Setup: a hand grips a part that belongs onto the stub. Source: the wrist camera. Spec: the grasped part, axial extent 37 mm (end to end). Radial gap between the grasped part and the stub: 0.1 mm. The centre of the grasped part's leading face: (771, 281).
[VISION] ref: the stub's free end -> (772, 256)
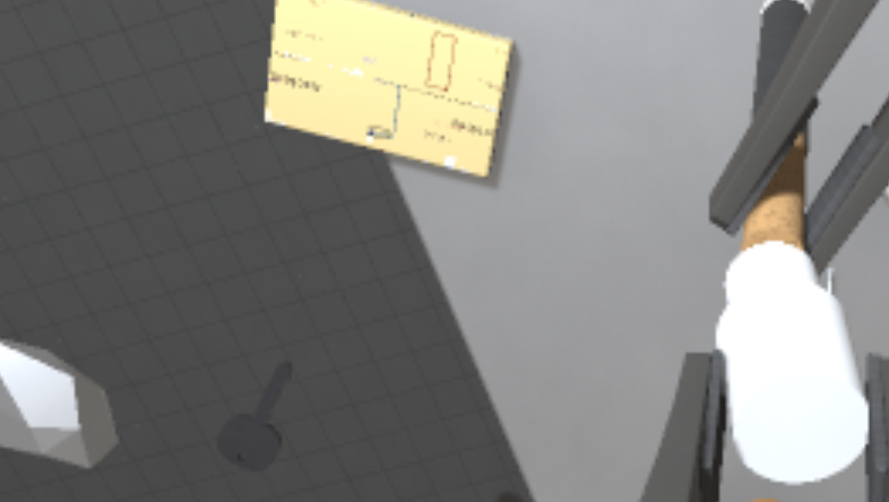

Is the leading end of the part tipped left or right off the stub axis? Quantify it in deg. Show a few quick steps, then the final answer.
Leading end at (771, 281)
30 mm back along its center line: (796, 398)
If it were straight, that would be at (765, 390)
The difference has a component of 31.7 px right
At about 7.33 px/mm, that's 31.7 / 7.33 = 4.3 mm
Its back end leans asin(4.3 / 30) = 8° that way, so its leading end points left
=> left, 8 degrees
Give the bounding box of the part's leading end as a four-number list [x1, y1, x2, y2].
[724, 241, 816, 319]
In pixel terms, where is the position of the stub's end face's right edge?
(804, 258)
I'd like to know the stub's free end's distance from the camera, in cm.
21.2 cm
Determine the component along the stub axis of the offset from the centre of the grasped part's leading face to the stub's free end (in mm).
8.2 mm
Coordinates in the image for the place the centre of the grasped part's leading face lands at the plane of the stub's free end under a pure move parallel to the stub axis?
(772, 256)
